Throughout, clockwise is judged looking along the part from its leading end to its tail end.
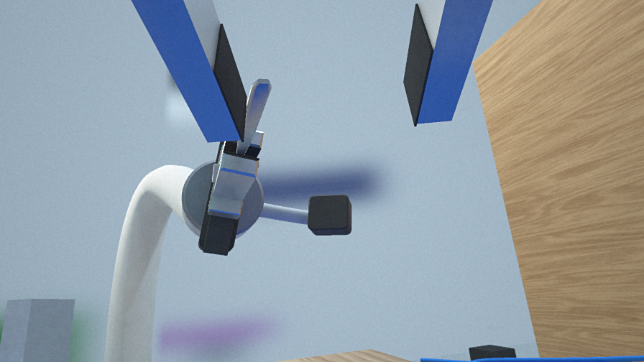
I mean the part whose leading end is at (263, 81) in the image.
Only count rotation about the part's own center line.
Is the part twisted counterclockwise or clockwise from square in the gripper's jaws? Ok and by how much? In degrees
15° counterclockwise
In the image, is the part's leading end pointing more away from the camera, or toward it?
Toward
